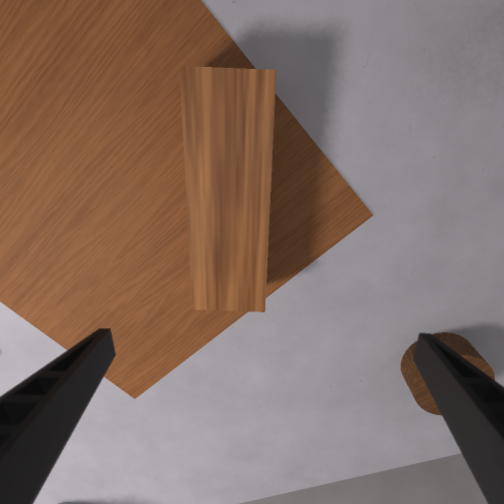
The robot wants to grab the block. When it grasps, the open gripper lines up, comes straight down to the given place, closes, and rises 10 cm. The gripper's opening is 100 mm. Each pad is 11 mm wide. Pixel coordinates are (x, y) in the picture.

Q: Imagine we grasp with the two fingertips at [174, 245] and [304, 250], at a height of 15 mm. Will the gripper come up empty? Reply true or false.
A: false
